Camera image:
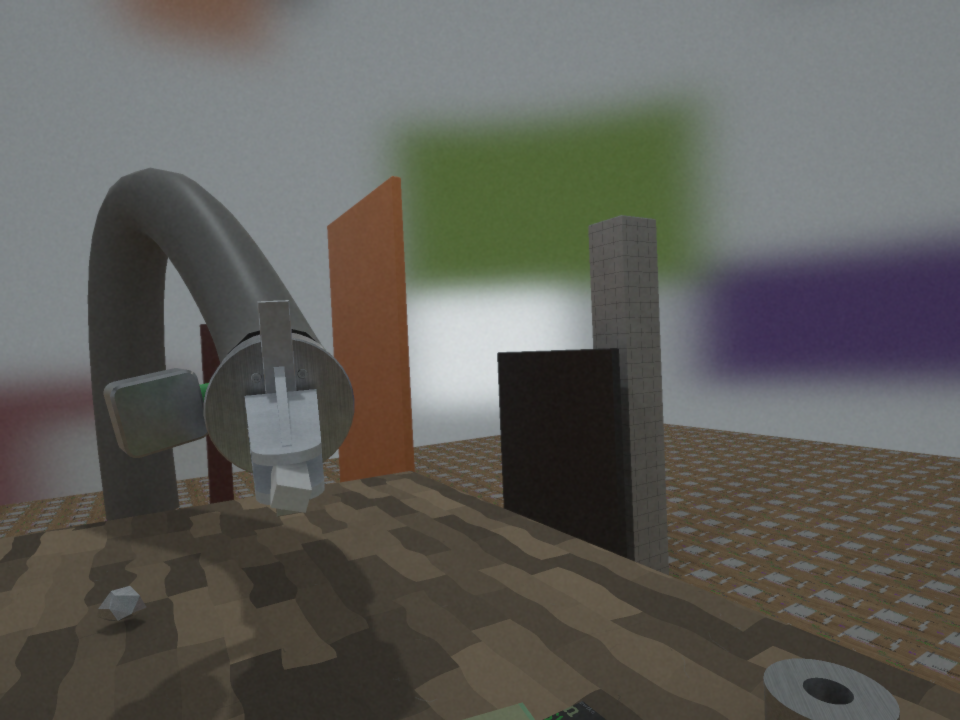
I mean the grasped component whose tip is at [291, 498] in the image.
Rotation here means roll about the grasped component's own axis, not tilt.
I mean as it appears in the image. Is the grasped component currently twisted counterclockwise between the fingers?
no
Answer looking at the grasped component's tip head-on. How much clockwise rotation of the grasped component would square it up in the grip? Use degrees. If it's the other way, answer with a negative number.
-19
